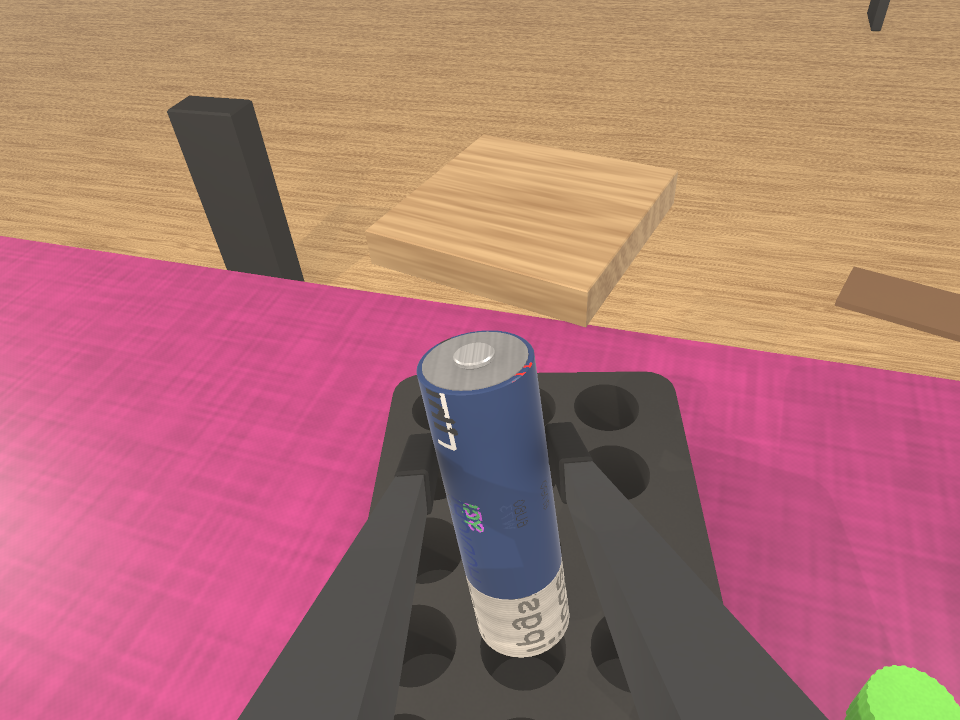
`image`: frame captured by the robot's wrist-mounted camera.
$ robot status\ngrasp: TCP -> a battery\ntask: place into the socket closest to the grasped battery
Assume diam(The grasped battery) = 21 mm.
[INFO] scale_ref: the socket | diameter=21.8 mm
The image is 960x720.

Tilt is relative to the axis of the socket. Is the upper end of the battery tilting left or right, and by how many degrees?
Left, 5 degrees
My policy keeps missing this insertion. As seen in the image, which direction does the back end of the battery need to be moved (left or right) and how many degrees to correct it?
Right, 5 degrees
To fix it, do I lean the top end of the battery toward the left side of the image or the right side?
Right side
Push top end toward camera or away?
toward
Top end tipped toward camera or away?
away
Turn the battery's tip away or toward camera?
away
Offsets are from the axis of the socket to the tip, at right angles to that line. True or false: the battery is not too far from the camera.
True
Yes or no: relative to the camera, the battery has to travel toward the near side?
No
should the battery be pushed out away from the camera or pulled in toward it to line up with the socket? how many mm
pushed out away from the camera, 3.3 mm
